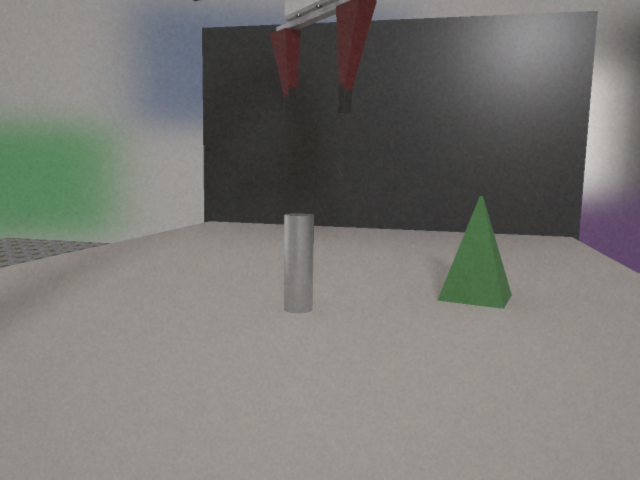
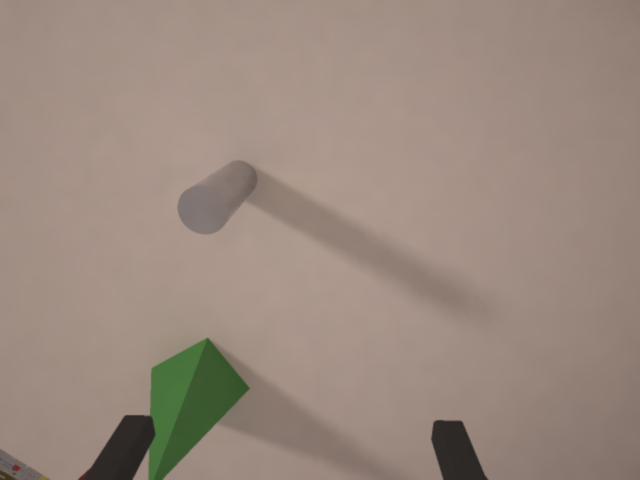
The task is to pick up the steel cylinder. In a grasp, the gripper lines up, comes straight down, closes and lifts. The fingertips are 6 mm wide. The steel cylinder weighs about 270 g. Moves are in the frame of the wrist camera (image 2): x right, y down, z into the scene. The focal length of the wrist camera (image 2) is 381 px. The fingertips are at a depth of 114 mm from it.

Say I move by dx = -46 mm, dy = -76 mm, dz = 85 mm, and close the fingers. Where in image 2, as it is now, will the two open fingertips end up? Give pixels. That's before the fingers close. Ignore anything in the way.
[137, 201] and [295, 202]

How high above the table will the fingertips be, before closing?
56 mm

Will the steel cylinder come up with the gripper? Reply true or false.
true
